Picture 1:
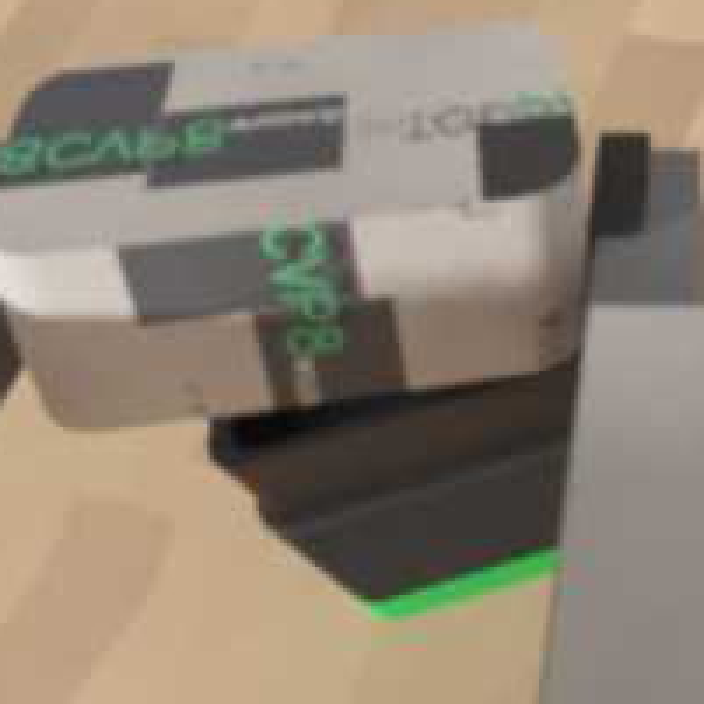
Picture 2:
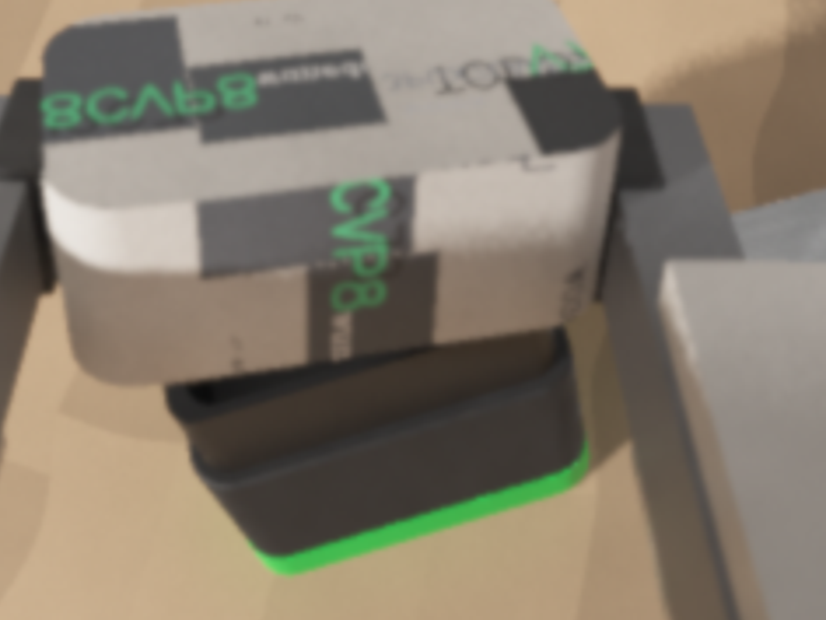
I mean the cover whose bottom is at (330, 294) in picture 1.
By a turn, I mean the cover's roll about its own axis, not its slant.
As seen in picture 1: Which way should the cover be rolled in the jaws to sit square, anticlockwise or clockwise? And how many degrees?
12 degrees clockwise
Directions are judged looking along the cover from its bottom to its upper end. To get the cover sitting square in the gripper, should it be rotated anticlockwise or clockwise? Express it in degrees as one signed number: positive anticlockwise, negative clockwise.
12
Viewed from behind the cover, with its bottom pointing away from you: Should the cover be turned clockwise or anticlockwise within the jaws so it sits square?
clockwise
